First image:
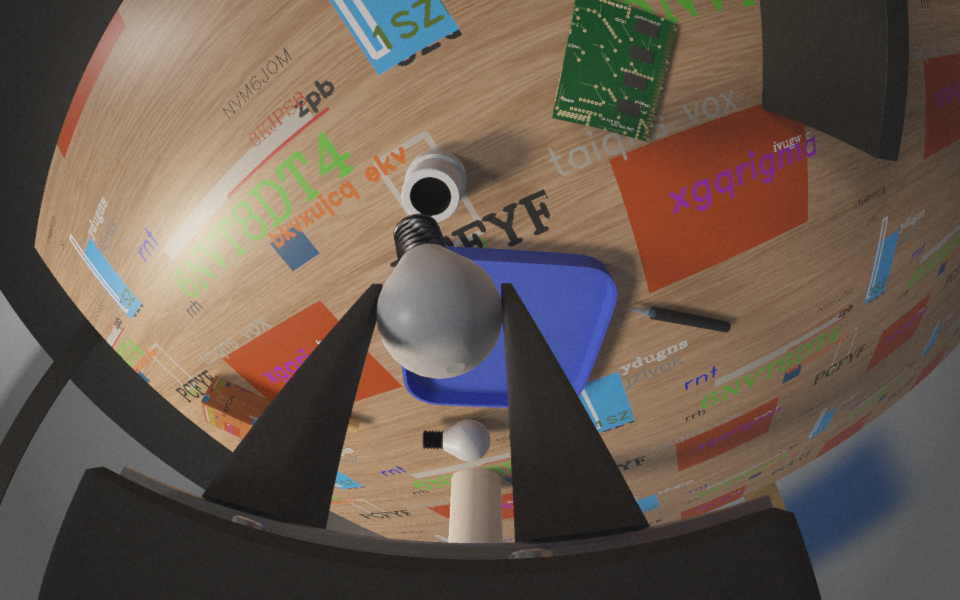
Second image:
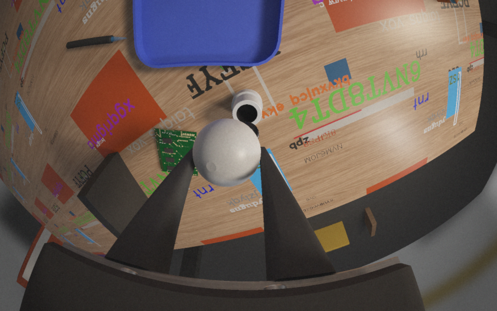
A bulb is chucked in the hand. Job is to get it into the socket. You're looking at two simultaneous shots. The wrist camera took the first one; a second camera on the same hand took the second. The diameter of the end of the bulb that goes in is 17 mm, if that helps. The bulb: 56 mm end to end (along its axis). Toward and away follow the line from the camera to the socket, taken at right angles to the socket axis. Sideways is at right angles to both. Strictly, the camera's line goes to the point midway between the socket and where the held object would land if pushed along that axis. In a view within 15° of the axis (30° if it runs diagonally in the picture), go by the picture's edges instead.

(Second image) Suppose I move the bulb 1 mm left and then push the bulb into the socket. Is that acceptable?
Not yet. Swing the bulb's back end 17.1° right and 13.6° farther from the camera, pivoting on its leading end. Then make that move, and push it straight in.
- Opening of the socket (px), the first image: [430, 196]
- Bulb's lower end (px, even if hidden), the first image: [416, 231]
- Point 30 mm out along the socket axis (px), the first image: [420, 226]
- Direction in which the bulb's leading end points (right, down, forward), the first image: [-0.29, -0.74, 0.60]
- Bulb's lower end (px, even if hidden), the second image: [248, 133]
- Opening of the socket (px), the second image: [246, 114]
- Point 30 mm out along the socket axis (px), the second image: [246, 131]
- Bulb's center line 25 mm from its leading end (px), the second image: [235, 144]
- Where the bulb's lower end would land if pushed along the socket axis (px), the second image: [248, 113]
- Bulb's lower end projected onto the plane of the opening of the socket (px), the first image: [428, 197]
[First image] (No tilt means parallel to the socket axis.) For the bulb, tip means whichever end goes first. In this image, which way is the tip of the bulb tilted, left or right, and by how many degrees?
Left, 20.7 degrees
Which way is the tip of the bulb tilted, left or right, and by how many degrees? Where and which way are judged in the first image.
Left, 20.7 degrees
